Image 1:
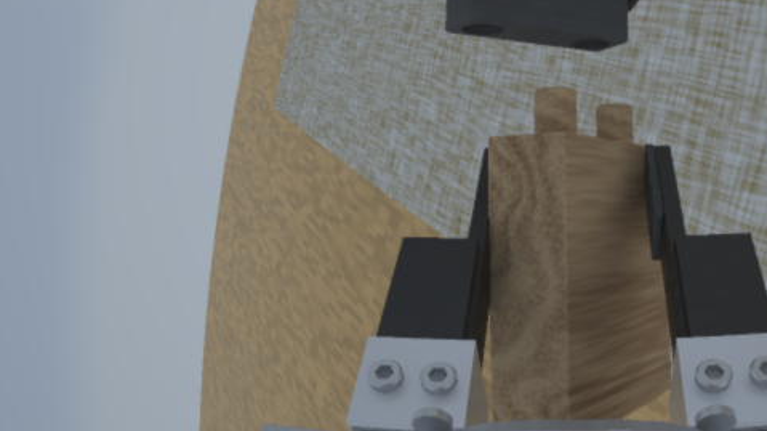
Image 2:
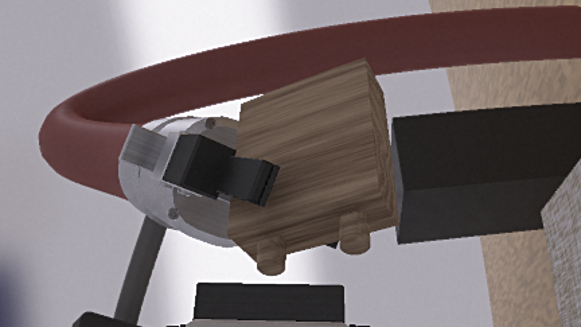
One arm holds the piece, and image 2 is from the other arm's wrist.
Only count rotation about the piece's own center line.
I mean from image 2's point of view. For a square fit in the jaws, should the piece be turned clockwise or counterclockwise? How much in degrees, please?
Counterclockwise, 28.8°
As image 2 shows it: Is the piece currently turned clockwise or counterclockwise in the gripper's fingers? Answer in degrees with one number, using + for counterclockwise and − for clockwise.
-28.8
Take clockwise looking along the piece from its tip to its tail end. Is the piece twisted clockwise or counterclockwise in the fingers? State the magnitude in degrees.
Clockwise, 28.8°
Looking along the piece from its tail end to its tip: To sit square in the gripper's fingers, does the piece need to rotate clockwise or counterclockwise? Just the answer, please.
Clockwise
